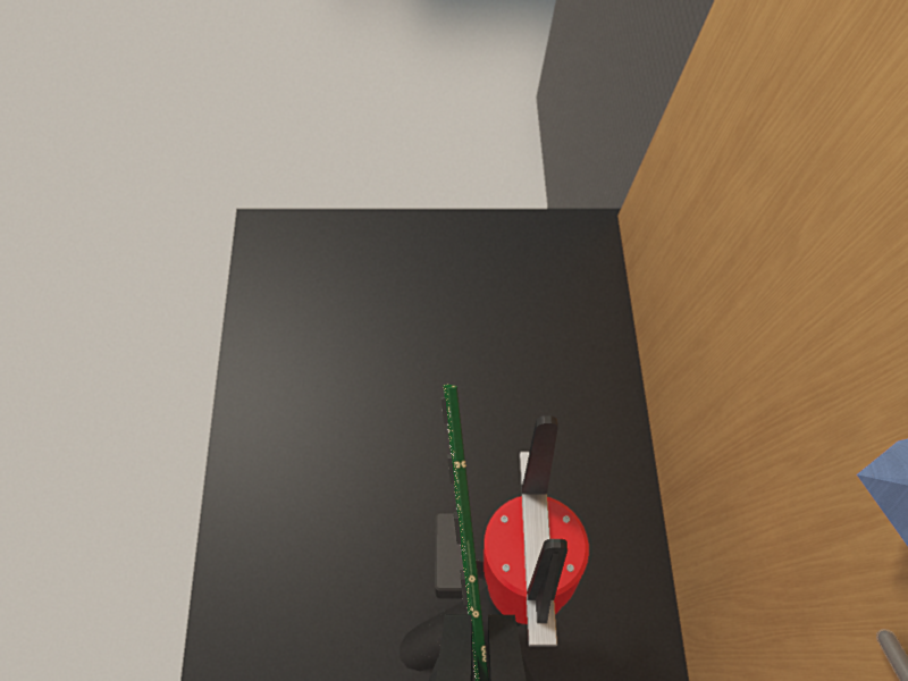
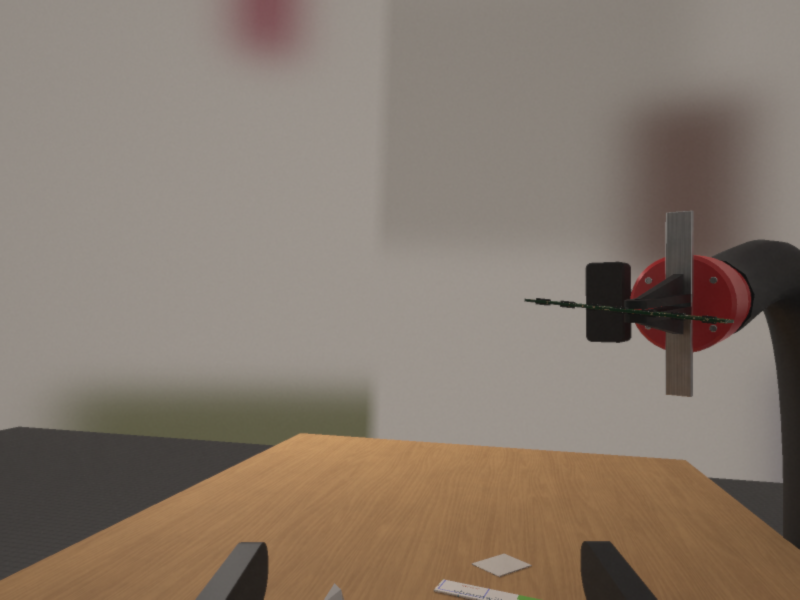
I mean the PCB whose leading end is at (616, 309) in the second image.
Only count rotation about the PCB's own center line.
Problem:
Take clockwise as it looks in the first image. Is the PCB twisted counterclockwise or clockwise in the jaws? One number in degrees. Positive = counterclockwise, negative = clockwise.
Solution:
5
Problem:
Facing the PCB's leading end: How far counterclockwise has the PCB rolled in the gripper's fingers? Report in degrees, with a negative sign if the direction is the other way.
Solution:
-5
